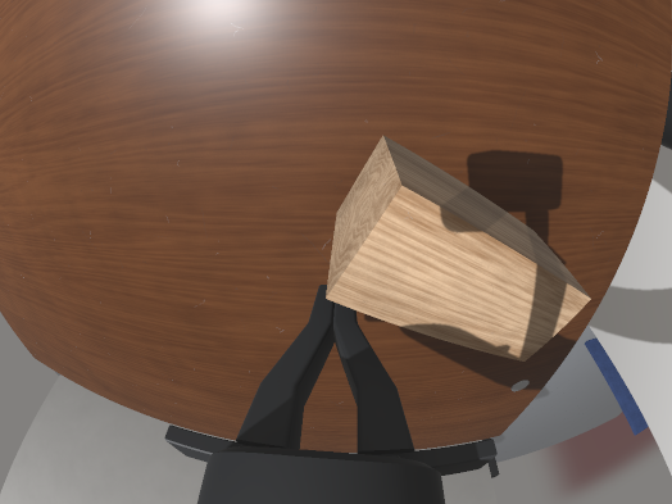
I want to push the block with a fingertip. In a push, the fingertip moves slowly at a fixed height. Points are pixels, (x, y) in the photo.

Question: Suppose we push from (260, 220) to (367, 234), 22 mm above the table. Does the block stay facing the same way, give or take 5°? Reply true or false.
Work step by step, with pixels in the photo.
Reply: In the photo, it goes mostly right.
The center of mass is at (463, 256). Projected to the push's height, it's at (457, 244).
The push's line passes through the center of mass.
Pushing right, through the center of mass, slides it with almost no turn.
Answer: true
